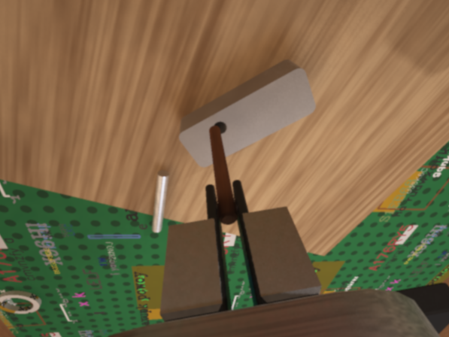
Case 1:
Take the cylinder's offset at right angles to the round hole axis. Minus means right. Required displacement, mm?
-3.5 mm

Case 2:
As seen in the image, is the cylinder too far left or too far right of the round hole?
Too far left

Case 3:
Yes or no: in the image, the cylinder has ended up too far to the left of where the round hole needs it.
Yes

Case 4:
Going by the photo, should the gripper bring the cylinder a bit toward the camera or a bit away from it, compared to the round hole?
A bit away from the camera, 3.3 mm.
